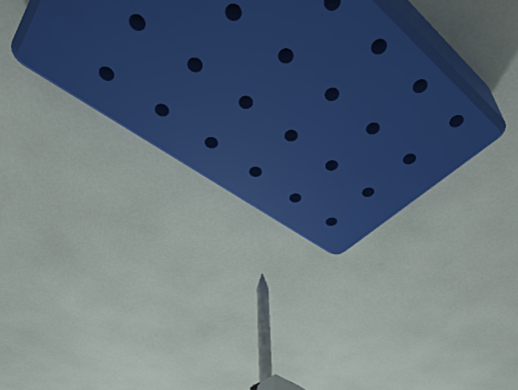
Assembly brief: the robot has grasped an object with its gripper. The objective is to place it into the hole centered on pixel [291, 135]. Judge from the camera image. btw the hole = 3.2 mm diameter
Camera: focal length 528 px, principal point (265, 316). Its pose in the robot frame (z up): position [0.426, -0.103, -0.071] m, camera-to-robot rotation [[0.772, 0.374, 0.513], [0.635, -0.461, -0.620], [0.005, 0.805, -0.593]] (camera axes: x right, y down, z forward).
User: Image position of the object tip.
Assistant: (262, 274)
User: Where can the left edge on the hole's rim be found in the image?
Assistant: (284, 135)
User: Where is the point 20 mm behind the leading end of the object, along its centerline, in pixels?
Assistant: (265, 370)
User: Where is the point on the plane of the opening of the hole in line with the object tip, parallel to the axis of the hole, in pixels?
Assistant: (261, 140)
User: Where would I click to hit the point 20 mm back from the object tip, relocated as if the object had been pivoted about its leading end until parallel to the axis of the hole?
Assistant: (262, 366)
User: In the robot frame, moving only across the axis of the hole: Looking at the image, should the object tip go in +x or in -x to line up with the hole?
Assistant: +x
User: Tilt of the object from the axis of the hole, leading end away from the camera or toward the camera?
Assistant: Toward
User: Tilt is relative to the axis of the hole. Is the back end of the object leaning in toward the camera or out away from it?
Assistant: away
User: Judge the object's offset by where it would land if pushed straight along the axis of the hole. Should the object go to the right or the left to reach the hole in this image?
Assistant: The right
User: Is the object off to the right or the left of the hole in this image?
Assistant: The left
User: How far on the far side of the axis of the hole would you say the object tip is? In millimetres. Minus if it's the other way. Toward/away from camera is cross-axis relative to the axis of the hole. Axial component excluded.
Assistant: 1.0
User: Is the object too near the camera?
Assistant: No
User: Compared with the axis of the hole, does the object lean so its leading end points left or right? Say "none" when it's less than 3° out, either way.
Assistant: none
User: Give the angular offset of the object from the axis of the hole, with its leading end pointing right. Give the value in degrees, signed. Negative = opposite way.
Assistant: -1
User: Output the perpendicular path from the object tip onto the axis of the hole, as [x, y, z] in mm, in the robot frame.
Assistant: [4.4, 5.3, 0.0]
